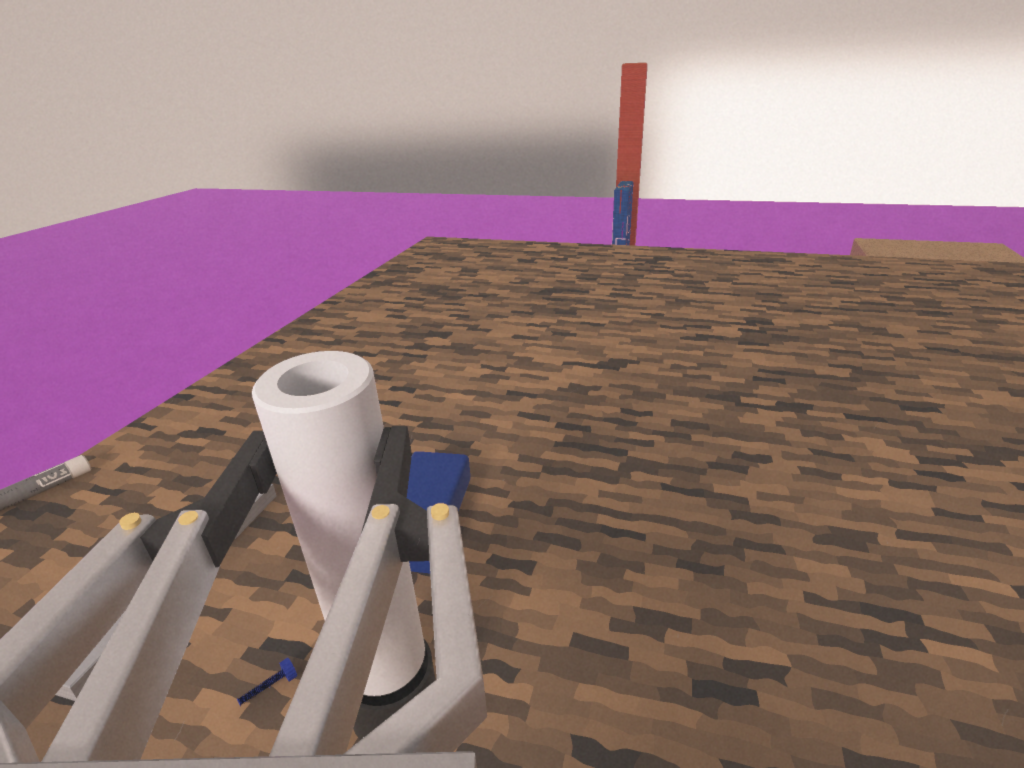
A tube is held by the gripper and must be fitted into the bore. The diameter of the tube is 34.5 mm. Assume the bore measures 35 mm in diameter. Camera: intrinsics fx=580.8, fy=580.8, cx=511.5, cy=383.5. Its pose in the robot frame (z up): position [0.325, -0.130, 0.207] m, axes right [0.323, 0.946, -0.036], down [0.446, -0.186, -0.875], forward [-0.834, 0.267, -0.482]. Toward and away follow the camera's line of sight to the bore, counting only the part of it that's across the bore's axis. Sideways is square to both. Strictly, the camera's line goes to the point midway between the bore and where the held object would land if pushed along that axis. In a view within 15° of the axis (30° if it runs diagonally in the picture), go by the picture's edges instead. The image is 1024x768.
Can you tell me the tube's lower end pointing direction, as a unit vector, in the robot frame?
[-0.05, 0.02, -1.00]
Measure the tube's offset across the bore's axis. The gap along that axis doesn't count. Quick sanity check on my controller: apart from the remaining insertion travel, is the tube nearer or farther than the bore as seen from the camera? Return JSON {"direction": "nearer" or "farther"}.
{"direction": "farther"}
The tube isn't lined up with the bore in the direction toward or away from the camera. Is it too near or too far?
Too far
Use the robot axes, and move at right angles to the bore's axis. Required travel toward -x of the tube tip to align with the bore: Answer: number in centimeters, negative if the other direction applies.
-0.15
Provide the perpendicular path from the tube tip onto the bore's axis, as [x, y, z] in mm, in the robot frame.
[1.5, 0.3, 0.0]
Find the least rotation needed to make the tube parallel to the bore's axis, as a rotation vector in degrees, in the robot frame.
[-1, -3, 0]
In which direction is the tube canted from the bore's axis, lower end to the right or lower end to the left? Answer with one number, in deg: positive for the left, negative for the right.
-1
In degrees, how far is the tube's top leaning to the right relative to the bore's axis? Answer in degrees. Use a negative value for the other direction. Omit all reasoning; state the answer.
-1
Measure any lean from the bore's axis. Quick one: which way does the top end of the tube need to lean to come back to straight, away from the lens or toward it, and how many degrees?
Away from the lens, 3°
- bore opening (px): [386, 665]
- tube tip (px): [383, 655]
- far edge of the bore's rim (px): [379, 632]
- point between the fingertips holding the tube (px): [333, 442]
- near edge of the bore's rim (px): [394, 702]
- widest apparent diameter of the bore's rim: 89 px
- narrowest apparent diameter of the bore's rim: 70 px
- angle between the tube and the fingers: 90 degrees
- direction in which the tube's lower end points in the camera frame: [0.04, 0.85, 0.53]
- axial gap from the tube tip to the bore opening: 0.50 cm
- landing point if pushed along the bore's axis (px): [385, 662]
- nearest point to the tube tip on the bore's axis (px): [384, 657]
